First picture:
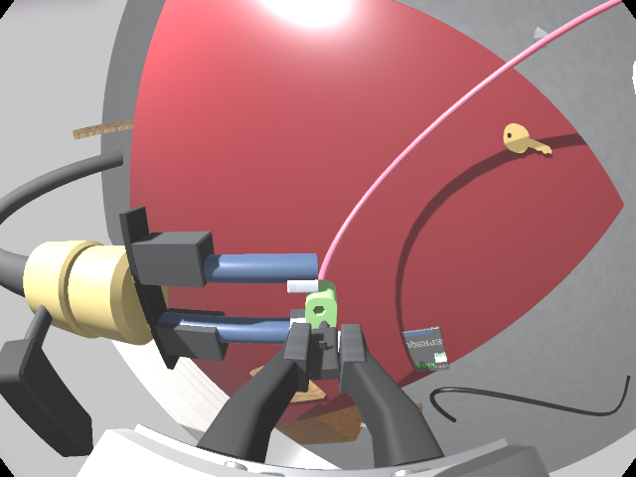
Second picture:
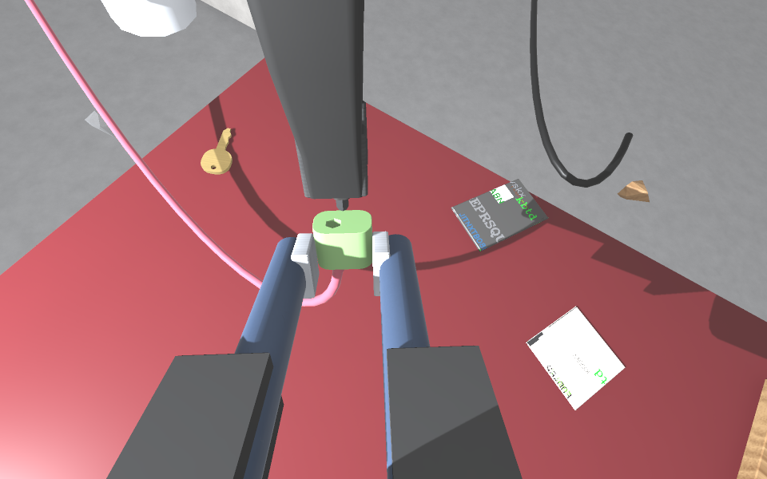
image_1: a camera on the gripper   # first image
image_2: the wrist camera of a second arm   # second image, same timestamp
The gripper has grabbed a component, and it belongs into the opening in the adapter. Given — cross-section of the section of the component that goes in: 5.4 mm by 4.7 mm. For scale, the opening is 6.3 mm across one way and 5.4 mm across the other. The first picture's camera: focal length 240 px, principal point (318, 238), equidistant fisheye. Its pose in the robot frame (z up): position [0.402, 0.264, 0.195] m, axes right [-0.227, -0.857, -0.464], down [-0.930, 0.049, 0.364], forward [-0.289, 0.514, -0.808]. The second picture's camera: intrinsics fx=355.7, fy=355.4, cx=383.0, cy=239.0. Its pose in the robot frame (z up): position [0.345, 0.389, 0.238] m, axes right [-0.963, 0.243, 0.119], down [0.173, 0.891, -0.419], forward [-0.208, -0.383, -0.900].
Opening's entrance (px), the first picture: (319, 310)
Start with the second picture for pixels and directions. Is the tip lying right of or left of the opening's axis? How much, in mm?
Right, 4 mm
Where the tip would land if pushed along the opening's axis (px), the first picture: (324, 317)
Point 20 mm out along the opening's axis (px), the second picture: (328, 177)
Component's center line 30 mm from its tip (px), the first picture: (324, 367)
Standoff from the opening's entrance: 5 mm
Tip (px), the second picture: (342, 208)
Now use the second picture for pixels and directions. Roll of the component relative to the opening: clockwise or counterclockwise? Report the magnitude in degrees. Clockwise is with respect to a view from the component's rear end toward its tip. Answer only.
Counterclockwise, 7°
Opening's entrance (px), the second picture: (333, 223)
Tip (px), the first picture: (324, 322)
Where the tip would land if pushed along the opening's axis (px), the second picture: (343, 219)
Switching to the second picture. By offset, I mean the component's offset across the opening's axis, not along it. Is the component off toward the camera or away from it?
away
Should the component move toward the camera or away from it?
toward
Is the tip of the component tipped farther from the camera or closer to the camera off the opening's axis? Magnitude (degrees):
0°
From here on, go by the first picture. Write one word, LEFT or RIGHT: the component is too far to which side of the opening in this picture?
RIGHT
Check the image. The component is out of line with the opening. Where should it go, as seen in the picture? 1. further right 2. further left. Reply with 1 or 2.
2
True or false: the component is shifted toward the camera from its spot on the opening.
False
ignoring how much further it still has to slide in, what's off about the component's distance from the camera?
it's too far
